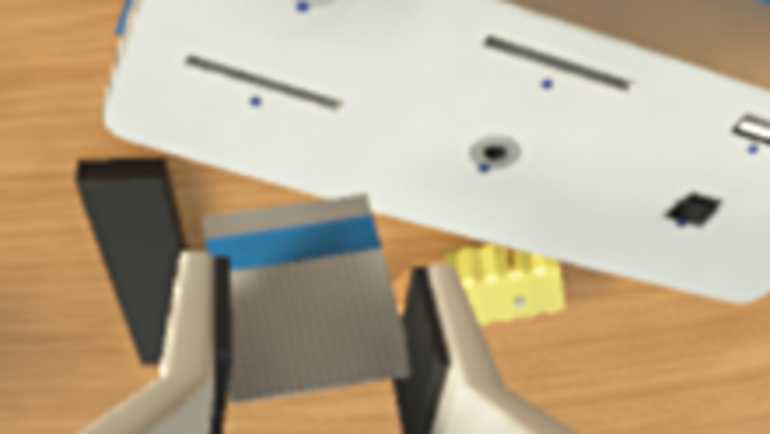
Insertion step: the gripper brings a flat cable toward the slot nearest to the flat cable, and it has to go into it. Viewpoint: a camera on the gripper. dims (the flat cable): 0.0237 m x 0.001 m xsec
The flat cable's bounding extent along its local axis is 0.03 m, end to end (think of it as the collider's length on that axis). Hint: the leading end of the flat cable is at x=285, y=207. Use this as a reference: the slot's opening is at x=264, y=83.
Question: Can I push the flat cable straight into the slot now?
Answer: No. Swing the flat cable's back end 14° left and 3° to the far side, pivoting on its leading end. Twist it 21° clockwise, as seen from its back end. Move the flat cable 5.4 mm left and 1.3 mm to the near side. Then guide it straight in.
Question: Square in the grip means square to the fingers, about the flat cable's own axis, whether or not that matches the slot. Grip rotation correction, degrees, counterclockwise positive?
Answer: -9°
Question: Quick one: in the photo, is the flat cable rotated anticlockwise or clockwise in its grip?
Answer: It's rotated anticlockwise in its grip.
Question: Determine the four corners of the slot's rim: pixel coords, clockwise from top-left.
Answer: x=188, y=55, x=342, y=102, x=337, y=111, x=184, y=64
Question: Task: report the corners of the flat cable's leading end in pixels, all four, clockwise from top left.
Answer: x=202, y=217, x=367, y=192, x=367, y=197, x=202, y=221
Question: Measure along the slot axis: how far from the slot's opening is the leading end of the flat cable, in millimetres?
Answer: 22.2 mm
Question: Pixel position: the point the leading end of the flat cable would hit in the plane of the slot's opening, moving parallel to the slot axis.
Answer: x=298, y=93
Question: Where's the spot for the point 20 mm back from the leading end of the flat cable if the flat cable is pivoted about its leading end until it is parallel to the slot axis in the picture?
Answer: x=271, y=326
